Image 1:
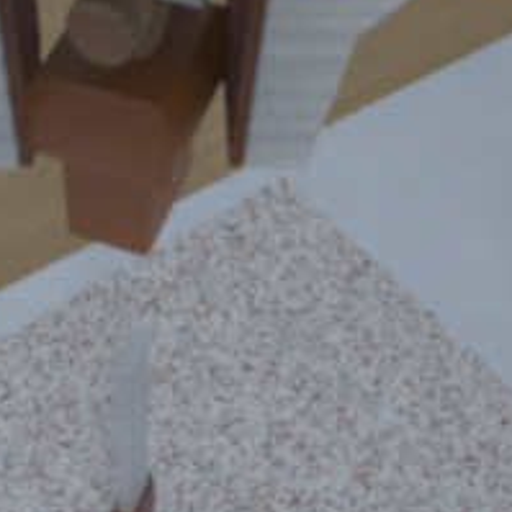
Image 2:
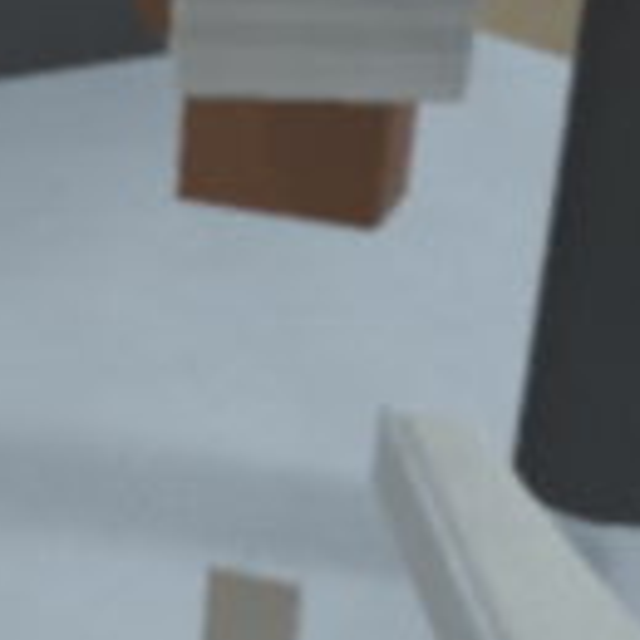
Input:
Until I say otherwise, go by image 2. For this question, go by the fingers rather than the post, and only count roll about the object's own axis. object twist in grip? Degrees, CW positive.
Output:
+22°
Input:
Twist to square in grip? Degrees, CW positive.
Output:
-22°
